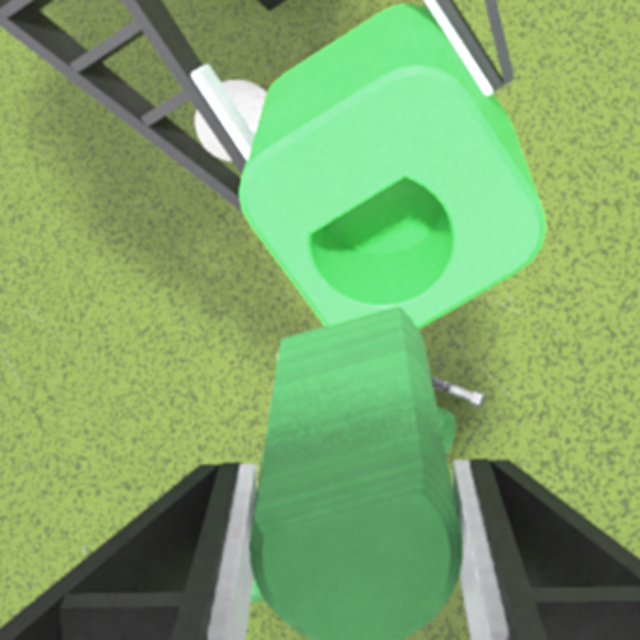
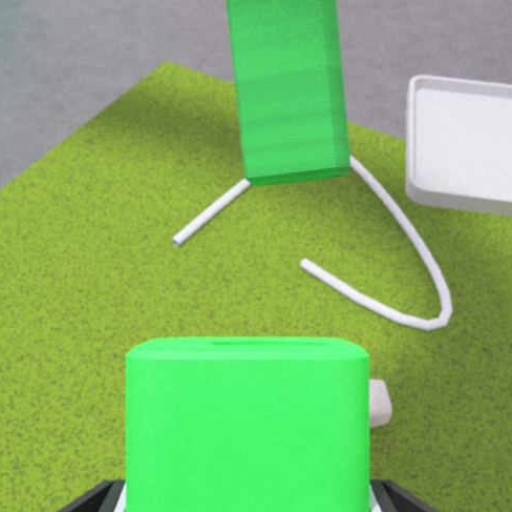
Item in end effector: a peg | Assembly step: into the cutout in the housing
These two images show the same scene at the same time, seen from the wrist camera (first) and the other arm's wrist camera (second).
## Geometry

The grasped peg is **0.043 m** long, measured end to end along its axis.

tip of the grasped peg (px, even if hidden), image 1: (352, 357)
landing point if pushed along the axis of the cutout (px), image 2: (298, 342)
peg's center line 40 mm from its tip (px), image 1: (355, 540)
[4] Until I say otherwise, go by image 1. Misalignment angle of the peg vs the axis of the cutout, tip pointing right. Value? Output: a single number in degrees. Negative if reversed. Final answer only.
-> -1.2
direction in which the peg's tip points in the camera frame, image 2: [0.11, 0.99, 0.10]
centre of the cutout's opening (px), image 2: (269, 342)
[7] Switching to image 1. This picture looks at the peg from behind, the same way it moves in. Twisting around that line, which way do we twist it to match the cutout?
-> Counterclockwise.
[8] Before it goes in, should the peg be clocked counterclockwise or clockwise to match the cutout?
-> counterclockwise
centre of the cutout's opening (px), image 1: (381, 241)
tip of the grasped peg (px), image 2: (298, 180)
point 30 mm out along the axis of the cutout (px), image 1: (384, 359)
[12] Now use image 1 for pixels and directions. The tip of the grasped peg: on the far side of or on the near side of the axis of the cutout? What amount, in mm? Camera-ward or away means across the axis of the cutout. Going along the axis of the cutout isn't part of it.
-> far side, 3.0 mm
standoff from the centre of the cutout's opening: 24.3 mm
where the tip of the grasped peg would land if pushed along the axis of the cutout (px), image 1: (354, 262)
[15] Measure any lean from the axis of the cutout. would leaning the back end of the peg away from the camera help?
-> yes
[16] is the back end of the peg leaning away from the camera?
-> no
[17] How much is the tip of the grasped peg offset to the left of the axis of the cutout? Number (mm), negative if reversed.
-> 3.4
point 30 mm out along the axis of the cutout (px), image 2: (268, 142)
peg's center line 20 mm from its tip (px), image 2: (285, 44)
